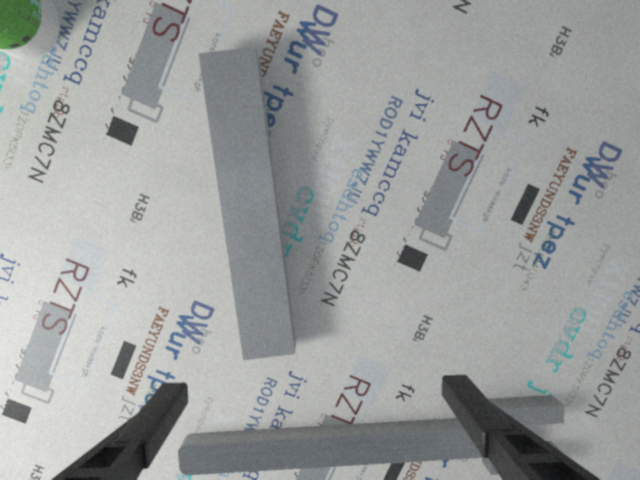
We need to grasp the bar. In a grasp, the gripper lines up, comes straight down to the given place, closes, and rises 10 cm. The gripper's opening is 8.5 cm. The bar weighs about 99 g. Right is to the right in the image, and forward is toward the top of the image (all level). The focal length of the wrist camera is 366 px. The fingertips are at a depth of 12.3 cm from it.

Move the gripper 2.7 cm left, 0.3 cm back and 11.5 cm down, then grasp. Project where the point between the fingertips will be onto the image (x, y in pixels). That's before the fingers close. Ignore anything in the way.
(272, 302)

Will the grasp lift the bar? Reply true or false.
true

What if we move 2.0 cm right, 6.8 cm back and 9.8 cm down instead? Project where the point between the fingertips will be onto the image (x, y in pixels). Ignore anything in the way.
(346, 412)

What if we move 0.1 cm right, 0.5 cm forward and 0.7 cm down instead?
(317, 366)

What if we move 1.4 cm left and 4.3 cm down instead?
(282, 340)

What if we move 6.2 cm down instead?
(314, 326)

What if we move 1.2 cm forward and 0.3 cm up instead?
(315, 357)

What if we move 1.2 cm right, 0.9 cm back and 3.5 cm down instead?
(343, 367)

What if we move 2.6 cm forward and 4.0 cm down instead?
(314, 286)
